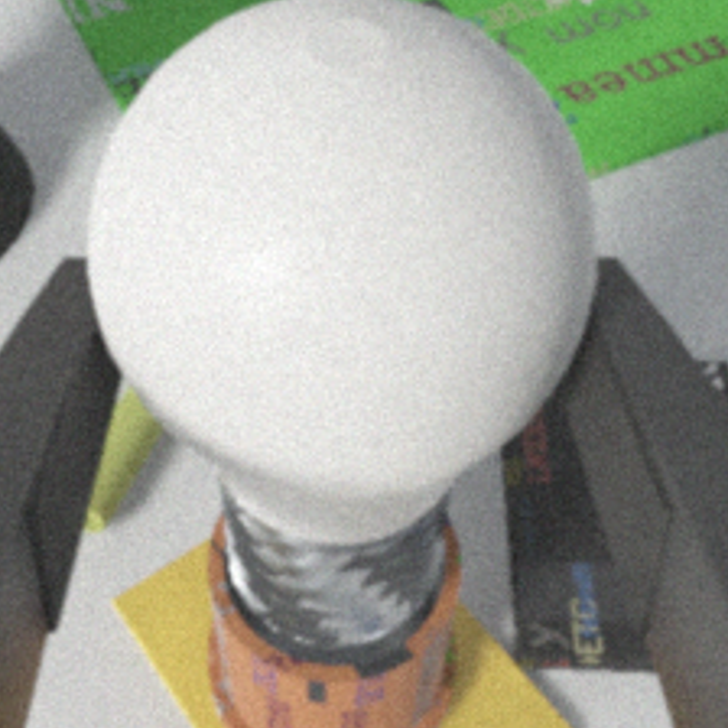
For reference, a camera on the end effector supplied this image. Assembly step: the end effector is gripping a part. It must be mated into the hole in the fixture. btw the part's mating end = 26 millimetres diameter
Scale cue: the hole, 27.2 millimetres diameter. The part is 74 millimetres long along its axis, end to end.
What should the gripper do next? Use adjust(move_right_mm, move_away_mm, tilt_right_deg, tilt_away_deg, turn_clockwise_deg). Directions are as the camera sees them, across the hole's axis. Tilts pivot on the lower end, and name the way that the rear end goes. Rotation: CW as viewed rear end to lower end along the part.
adjust(0.1, -0.3, 0, 0, 0)
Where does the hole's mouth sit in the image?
(334, 556)
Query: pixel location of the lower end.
(333, 550)
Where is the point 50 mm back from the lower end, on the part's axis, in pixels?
(341, 273)
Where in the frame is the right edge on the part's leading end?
(430, 553)
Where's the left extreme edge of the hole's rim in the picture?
(223, 553)
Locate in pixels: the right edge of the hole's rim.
(445, 560)
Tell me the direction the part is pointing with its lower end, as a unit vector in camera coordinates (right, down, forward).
[0.00, 0.67, 0.75]
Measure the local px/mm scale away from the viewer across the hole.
7.5
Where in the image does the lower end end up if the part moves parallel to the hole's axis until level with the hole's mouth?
(333, 554)
